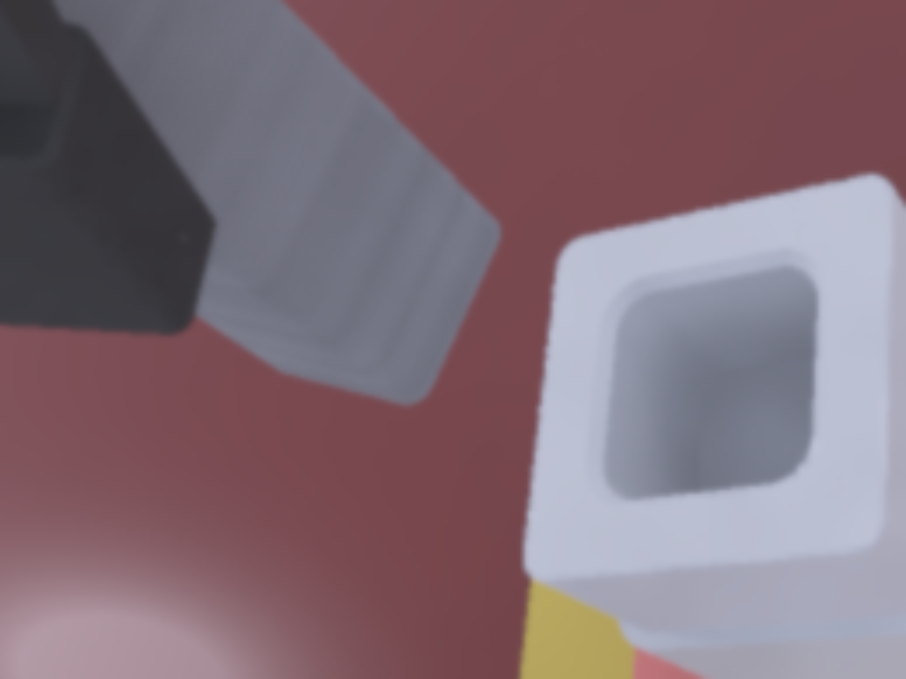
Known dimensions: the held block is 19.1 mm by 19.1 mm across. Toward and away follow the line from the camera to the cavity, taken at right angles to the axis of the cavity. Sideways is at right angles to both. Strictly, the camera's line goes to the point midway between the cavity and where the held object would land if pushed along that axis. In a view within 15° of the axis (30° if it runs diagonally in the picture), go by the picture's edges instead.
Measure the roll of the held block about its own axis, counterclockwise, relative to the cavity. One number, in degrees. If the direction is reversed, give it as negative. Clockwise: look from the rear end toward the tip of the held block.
-18
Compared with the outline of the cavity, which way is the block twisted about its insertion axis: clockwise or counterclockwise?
It's twisted clockwise.
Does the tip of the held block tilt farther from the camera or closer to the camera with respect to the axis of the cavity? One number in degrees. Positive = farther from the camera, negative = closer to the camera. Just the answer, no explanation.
3
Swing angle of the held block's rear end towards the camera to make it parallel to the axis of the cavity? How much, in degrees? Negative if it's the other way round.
-3
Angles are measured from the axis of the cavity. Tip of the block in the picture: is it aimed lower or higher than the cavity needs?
lower
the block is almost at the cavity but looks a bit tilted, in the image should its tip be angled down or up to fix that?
its tip should be angled up.
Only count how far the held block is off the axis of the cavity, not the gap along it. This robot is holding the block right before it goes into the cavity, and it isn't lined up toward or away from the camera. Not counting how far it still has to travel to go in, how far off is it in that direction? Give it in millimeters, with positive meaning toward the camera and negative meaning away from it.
-15.8 mm
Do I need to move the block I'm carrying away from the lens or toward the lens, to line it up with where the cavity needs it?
I need to move it toward the lens.
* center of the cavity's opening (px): [702, 377]
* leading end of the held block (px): [386, 296]
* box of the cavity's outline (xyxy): [592, 253, 815, 500]
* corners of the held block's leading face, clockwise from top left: [354, 194], [509, 222], [423, 409], [268, 369]
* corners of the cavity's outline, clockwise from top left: [613, 292], [815, 253], [804, 475], [592, 500]
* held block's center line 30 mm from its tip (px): [146, 99]
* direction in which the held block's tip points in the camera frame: [0.34, 0.35, 0.87]
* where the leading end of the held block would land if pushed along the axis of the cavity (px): [540, 400]
